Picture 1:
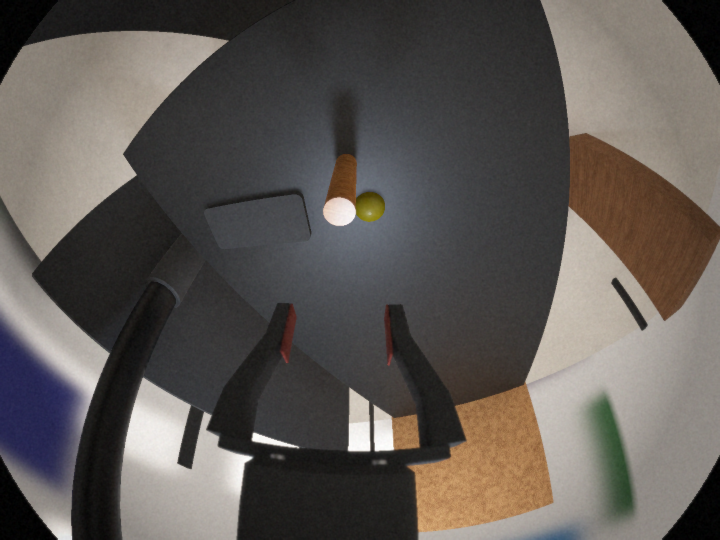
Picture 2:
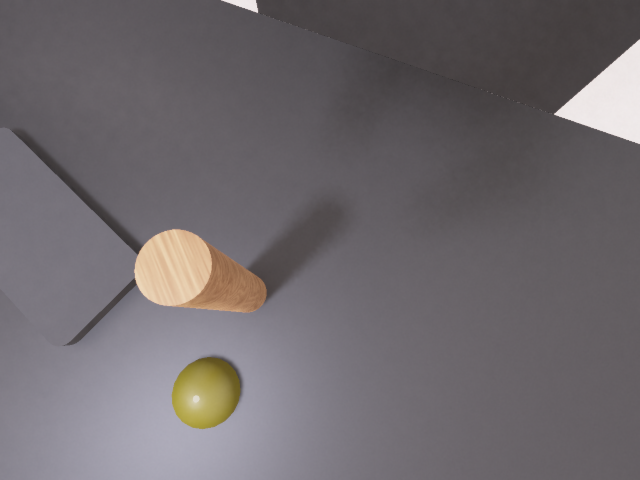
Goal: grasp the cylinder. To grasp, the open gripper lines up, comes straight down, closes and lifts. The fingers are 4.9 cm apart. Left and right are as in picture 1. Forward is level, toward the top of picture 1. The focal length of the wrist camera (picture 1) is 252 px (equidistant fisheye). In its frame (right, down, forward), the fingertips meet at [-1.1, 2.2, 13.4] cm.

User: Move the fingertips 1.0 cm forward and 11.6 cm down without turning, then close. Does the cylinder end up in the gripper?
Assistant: Yes

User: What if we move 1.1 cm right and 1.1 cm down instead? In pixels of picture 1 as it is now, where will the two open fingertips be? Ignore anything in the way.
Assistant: [317, 295] and [402, 296]

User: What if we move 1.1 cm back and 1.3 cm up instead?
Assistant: [295, 340] and [384, 342]

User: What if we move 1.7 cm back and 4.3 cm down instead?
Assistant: [309, 277] and [378, 278]

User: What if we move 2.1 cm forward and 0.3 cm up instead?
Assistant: [285, 287] and [388, 288]

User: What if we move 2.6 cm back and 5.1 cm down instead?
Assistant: [312, 279] and [377, 279]

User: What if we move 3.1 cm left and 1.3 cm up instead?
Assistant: [238, 327] and [326, 331]

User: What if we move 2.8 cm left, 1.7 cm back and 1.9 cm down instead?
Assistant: [264, 303] and [337, 305]

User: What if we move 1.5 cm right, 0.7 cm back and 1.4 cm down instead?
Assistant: [325, 299] and [406, 299]
